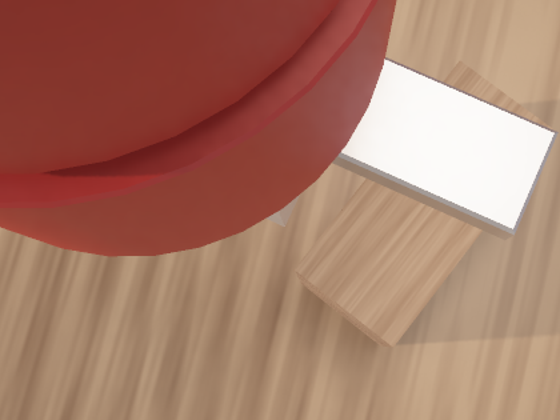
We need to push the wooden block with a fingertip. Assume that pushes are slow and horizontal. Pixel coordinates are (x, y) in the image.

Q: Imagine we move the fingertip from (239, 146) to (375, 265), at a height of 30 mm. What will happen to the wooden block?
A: It slides, and turns counterclockwise by about 35° (seen from above).
